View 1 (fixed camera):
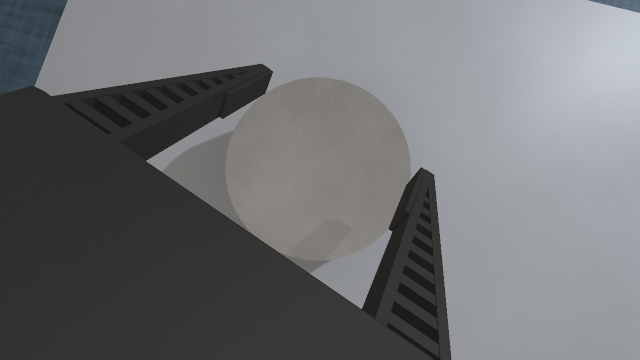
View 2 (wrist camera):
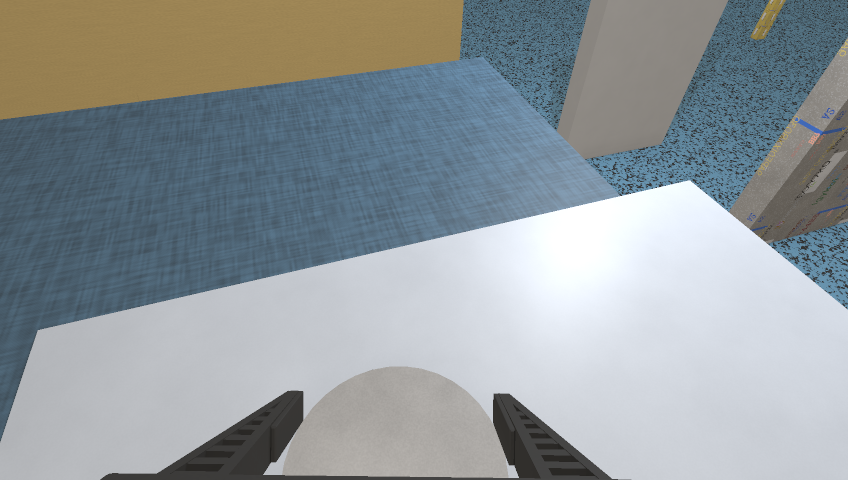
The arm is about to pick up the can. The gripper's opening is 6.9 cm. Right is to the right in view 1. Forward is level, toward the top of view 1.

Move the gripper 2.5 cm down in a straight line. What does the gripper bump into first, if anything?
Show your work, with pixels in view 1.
Path of the gripper's tip: (340, 128) to (337, 143)
Height above the table: 5.7 cm to 3.2 cm
After 1.9 cm, a finger hits the can at (268, 106).
Answer: The can
